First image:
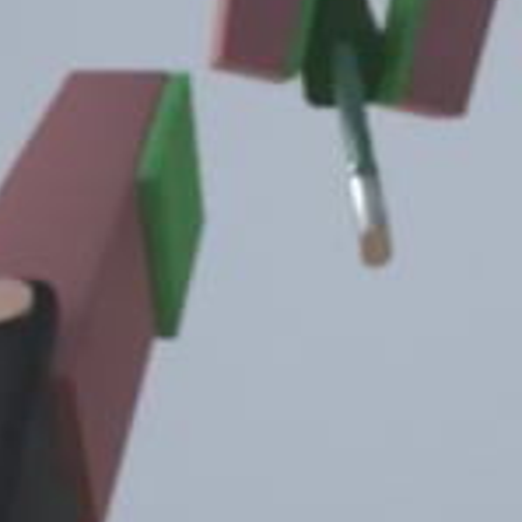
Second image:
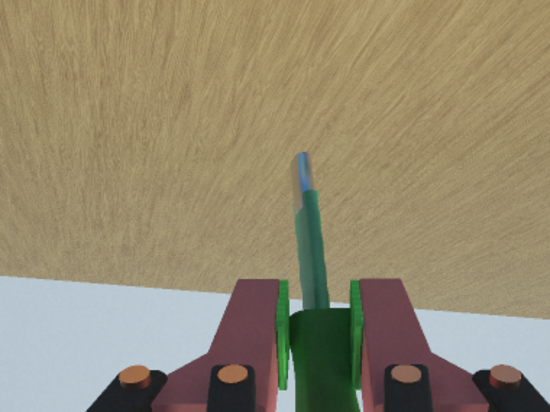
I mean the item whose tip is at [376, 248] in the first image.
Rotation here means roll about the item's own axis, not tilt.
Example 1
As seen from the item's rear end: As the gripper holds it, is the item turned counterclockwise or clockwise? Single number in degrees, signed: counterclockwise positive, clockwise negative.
-19

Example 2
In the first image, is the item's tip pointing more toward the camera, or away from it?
toward
